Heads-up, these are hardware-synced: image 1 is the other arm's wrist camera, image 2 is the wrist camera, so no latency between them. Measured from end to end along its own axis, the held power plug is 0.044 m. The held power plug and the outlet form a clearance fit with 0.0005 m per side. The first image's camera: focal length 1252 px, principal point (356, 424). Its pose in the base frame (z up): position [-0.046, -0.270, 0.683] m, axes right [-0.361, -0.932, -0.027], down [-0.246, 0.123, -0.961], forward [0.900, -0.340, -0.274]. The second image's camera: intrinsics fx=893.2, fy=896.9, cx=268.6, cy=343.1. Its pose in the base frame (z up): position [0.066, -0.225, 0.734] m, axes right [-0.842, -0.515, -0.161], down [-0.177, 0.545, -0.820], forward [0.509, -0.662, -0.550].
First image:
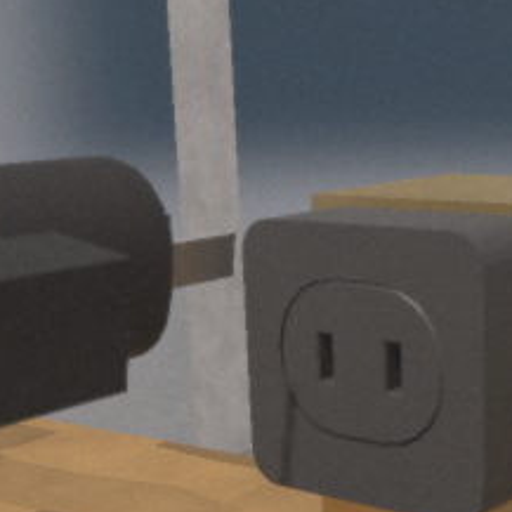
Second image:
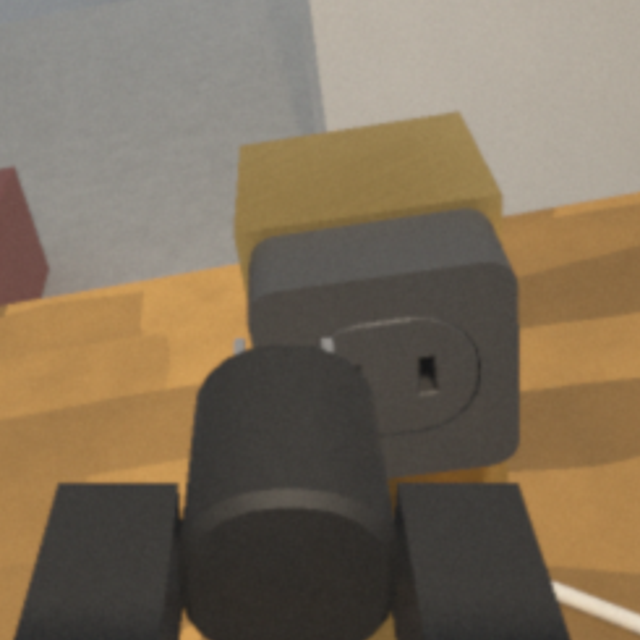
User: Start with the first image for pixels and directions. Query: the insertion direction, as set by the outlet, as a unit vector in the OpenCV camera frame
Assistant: [0.61, -0.23, 0.76]
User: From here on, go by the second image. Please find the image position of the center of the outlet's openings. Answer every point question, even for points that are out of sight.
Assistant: (390, 380)
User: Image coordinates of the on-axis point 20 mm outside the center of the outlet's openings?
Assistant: (405, 457)
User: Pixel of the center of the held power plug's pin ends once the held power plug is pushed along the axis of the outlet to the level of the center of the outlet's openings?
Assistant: (281, 300)
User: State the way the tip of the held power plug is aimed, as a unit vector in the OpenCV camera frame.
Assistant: [0.00, -0.56, 0.83]
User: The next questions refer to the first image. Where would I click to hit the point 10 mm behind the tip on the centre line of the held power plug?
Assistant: (148, 252)
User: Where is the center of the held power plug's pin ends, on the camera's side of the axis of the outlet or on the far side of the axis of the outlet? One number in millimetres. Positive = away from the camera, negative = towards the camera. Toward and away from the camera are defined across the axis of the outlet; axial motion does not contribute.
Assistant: 10.5
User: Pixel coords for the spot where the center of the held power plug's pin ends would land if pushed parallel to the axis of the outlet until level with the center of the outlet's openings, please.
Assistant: (271, 230)
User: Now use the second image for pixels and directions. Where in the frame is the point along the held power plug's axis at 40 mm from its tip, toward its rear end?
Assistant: (287, 561)
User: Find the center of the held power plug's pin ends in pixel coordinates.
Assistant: (283, 355)
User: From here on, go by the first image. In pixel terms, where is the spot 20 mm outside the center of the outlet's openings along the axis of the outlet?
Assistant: (270, 391)
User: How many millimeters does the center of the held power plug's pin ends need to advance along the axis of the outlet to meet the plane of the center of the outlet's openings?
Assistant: 15.6 mm
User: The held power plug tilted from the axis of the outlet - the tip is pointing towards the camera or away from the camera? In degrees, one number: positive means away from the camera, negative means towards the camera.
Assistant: 0
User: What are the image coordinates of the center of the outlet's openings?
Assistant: (358, 363)
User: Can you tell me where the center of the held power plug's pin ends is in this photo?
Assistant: (199, 243)
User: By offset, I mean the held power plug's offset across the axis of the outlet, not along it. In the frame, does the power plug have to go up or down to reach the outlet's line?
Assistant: It has to go down in the frame.
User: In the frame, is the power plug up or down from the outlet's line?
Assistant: It's up from the line in the frame.
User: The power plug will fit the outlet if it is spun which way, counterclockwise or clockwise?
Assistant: counterclockwise
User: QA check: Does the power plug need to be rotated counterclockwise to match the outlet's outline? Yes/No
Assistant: Yes
